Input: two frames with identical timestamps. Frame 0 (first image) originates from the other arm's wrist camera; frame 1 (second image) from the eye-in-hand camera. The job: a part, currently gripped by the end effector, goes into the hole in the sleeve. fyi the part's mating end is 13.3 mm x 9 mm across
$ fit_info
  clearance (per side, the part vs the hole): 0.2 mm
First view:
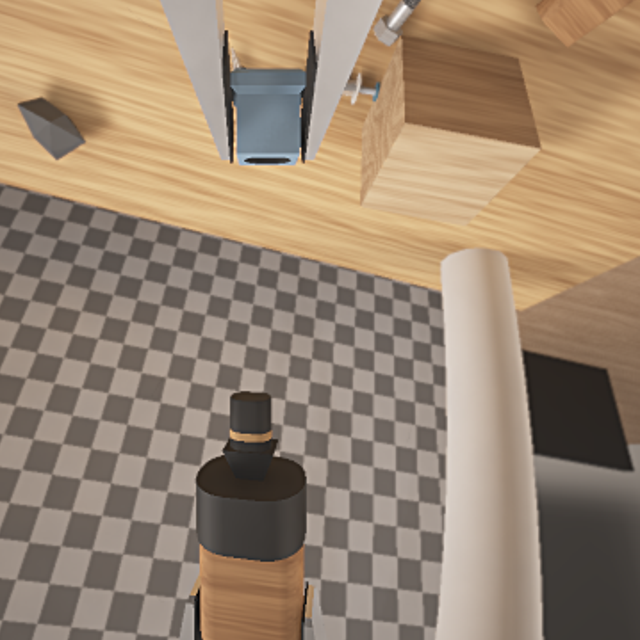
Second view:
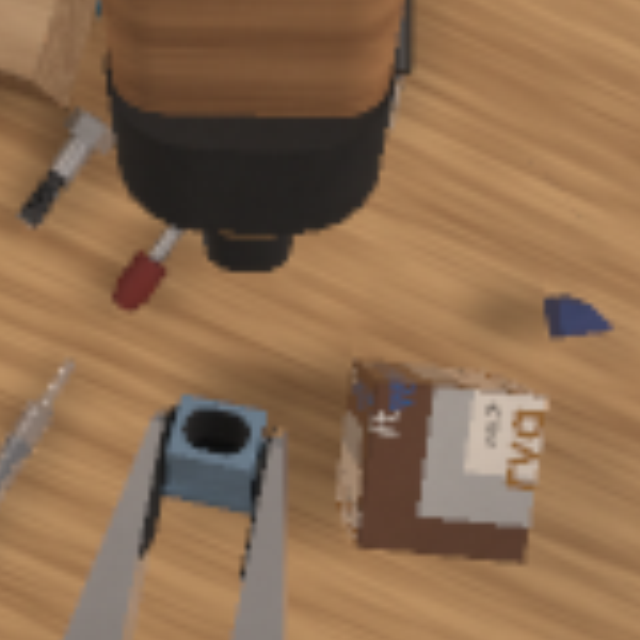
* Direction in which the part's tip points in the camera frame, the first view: [-0.01, -1.00, -0.06]
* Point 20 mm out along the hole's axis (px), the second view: (215, 389)
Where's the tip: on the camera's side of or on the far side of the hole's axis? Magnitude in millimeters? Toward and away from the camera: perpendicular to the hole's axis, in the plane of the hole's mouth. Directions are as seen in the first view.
0 mm
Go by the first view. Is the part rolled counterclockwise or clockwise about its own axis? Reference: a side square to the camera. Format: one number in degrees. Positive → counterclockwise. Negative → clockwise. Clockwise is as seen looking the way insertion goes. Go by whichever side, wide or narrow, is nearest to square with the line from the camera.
12.0
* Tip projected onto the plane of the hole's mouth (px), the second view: (241, 438)
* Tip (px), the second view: (247, 247)
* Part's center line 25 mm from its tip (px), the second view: (249, 149)
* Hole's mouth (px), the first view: (267, 160)
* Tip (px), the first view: (250, 396)
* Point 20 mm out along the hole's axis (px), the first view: (267, 227)
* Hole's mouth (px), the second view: (216, 431)
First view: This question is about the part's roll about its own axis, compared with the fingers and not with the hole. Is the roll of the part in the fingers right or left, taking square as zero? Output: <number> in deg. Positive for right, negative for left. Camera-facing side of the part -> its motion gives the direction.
1.6
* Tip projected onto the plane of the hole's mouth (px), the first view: (249, 160)
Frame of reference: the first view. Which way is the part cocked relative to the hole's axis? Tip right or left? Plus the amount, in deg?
0.3° left
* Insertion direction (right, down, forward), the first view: [0.00, -1.00, -0.08]
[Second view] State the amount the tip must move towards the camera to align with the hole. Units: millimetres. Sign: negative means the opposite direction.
-1
